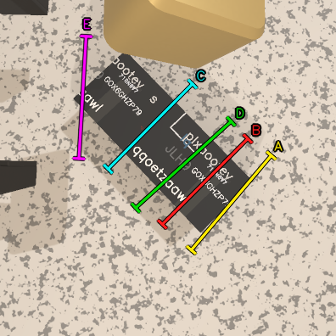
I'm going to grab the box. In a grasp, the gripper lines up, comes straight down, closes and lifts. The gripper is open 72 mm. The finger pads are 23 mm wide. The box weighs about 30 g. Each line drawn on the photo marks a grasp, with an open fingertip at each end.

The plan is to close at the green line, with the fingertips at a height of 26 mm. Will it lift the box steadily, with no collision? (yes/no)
yes
